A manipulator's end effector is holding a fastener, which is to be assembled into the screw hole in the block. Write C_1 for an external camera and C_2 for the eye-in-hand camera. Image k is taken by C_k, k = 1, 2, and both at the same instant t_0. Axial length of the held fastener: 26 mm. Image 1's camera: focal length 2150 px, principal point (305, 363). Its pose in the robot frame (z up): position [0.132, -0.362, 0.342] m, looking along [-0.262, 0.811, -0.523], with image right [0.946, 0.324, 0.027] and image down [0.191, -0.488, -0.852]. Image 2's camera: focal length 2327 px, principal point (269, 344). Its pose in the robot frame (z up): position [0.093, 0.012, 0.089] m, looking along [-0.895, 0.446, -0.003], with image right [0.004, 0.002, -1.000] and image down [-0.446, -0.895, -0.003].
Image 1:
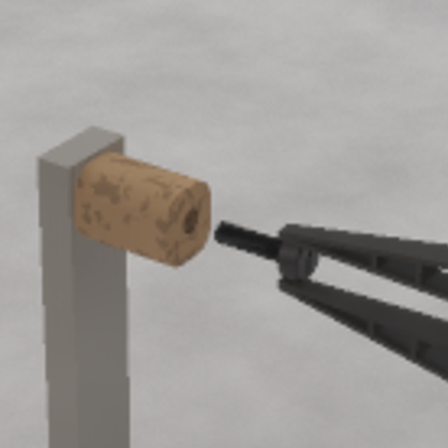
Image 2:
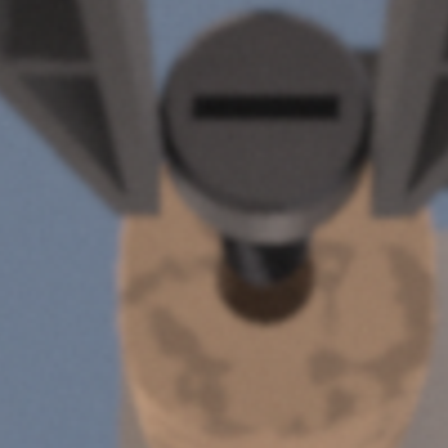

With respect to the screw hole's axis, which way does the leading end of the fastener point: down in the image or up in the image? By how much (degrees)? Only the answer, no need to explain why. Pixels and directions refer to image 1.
Down, 0.2°
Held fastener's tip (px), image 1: (220, 231)
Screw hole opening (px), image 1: (190, 221)
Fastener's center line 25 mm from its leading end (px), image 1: (304, 259)
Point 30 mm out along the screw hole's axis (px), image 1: (290, 254)
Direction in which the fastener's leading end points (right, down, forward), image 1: [-0.84, -0.30, 0.45]
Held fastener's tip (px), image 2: (266, 242)
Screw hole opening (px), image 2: (265, 276)
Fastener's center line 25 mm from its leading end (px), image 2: (266, 115)
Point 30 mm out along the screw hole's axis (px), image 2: (266, 140)
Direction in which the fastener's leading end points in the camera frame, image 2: [0.00, 0.22, 0.97]
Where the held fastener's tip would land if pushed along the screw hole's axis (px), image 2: (265, 277)
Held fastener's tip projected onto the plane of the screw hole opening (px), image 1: (190, 221)
